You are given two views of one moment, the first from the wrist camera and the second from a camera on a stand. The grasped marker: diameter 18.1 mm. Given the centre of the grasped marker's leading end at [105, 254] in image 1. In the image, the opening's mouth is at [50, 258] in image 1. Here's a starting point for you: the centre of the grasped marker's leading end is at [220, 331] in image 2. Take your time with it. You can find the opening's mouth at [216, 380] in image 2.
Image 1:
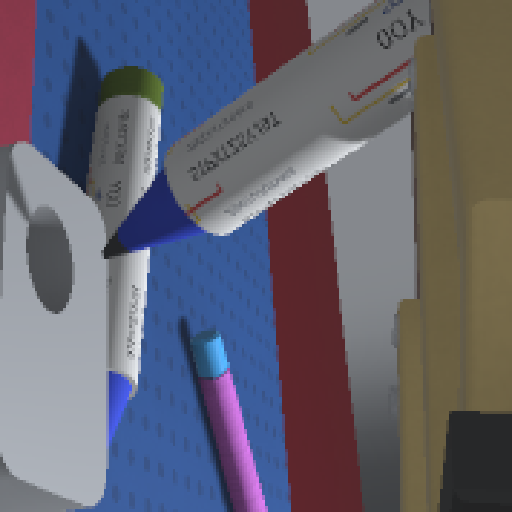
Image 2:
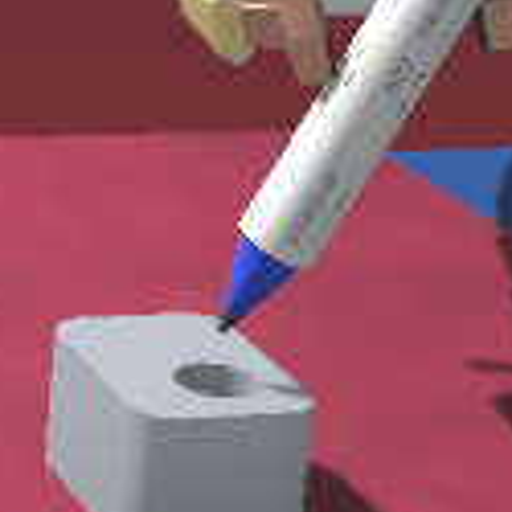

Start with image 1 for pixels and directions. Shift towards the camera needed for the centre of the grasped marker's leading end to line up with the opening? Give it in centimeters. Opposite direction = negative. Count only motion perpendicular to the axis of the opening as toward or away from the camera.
-0.13
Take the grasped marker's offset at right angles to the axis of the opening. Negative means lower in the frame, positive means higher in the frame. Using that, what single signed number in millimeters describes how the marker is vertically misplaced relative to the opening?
-1.2 mm
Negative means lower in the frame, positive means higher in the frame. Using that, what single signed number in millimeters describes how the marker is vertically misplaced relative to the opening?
-1.2 mm
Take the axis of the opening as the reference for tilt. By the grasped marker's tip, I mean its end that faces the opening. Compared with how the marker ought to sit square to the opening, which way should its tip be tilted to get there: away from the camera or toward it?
Toward it
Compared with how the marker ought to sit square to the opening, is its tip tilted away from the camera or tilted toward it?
Away from the camera
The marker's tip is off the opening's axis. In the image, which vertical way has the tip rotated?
Down
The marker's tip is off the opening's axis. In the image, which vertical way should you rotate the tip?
Up
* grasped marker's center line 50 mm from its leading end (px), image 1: [315, 109]
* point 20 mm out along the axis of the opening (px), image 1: [153, 238]
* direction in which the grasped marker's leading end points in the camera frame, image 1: [-0.75, 0.56, 0.35]
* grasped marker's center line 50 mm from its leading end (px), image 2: [336, 148]
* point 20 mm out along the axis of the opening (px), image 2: [224, 295]
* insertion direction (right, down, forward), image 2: [-0.05, 0.98, 0.18]
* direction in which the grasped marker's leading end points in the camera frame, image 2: [-0.46, 0.85, 0.25]
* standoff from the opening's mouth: 1.09 cm
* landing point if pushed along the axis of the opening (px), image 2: [216, 377]
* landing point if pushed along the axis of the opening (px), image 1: [48, 265]
